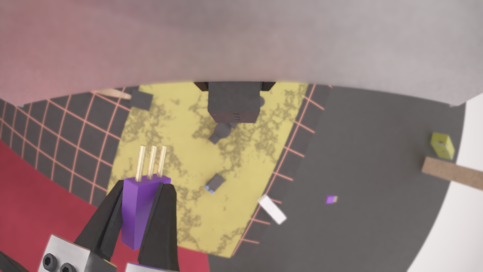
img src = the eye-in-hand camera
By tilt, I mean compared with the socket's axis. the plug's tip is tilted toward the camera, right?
yes
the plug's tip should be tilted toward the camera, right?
no
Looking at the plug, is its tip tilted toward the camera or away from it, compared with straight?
toward
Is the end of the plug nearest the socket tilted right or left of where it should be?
right
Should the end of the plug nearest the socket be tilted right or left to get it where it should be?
left
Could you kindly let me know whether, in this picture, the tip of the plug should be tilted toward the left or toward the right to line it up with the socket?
The tip should be tilted toward the left.
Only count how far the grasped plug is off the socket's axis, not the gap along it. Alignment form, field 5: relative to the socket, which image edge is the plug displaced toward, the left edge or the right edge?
Left edge
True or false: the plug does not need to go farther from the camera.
False
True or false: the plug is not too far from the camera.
True
